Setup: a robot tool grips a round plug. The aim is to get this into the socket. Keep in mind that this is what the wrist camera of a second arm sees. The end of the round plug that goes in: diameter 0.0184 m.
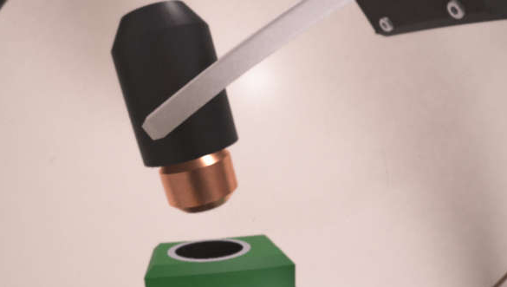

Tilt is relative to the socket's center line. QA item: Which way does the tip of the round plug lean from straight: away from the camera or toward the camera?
The tip leans 11° away from the camera.
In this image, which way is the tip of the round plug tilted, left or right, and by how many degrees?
Right, 11 degrees
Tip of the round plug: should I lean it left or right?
Left.
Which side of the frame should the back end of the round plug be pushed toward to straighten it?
Right
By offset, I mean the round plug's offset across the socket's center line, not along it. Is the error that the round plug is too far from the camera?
No
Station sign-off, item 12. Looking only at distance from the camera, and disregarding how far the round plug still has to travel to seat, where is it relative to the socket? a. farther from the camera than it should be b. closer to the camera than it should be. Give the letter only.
b
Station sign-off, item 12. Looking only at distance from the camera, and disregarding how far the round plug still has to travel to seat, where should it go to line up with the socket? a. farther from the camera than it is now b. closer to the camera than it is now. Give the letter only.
a
